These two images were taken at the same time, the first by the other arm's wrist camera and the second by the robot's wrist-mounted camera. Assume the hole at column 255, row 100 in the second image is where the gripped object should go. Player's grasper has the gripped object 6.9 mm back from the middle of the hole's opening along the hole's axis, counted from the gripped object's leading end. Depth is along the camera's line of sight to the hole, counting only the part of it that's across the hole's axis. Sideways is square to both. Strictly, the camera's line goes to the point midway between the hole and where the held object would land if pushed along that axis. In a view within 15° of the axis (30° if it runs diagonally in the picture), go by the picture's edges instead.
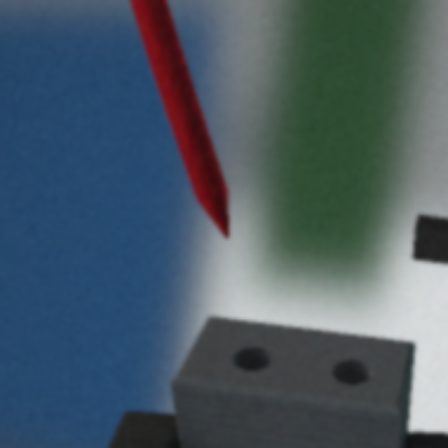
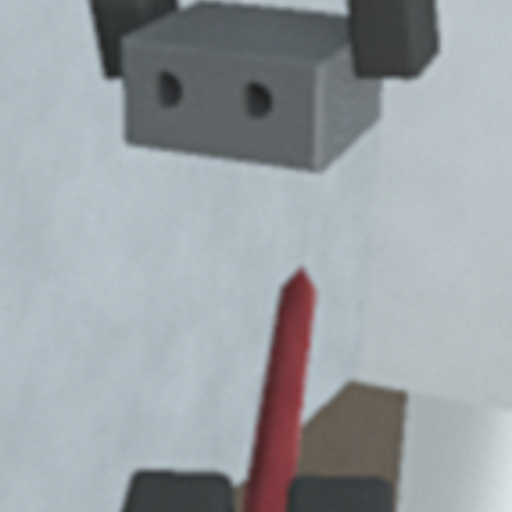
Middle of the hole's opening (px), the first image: (252, 358)
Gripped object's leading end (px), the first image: (228, 238)
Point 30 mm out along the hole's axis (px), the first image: (244, 168)
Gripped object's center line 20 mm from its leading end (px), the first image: (189, 127)
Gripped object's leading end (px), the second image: (302, 268)
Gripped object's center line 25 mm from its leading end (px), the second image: (288, 354)
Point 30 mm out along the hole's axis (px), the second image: (160, 168)
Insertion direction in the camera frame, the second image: [0.22, -0.45, 0.87]
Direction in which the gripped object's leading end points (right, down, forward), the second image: [-0.07, -0.49, 0.87]
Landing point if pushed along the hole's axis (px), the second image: (318, 250)
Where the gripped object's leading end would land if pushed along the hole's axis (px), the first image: (229, 273)
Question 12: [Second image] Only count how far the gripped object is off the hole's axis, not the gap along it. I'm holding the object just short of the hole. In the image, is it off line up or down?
down
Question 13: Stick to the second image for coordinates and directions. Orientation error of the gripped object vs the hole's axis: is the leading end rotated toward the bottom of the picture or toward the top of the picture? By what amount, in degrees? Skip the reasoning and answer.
13° up
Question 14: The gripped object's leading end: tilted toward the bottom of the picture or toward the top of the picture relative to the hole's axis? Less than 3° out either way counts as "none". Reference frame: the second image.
Up
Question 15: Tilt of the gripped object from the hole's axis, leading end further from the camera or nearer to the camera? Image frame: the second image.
Further
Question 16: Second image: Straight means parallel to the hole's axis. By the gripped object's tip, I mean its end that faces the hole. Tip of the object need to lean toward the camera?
Yes
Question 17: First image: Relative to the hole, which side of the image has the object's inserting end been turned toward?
Right
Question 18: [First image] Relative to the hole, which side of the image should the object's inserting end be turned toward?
Left
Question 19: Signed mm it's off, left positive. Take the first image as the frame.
2.8 mm
